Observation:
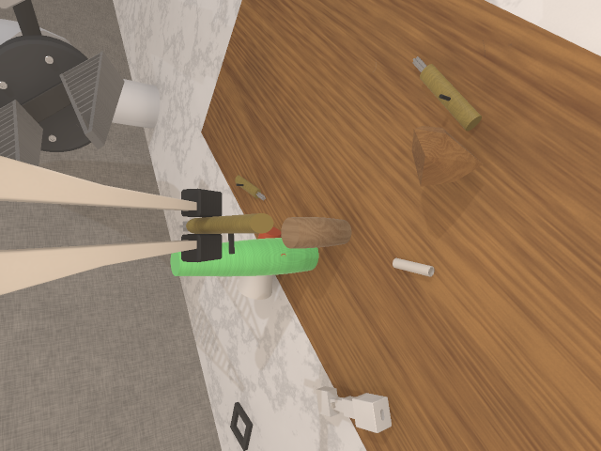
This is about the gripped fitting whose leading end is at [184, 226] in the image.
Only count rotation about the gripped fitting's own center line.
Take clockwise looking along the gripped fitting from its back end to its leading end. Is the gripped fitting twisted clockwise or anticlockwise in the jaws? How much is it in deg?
Anticlockwise, 2°
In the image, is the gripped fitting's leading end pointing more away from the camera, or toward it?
Away
